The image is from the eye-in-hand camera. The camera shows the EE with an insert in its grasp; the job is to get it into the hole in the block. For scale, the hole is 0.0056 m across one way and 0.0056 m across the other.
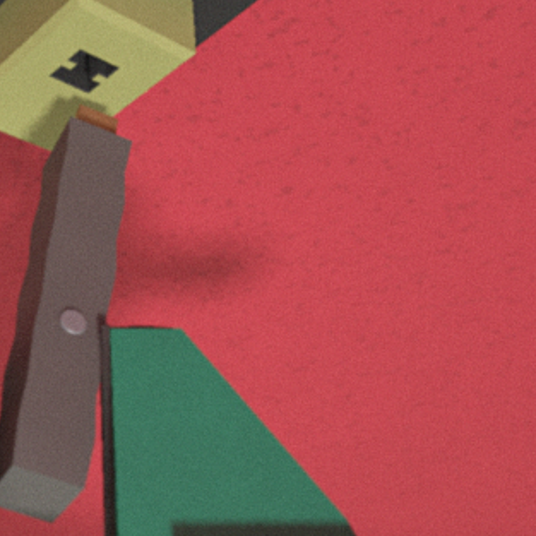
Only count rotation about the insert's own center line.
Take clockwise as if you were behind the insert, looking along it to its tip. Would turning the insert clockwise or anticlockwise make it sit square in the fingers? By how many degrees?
anticlockwise, 22 deg
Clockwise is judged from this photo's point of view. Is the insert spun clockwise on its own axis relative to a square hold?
yes
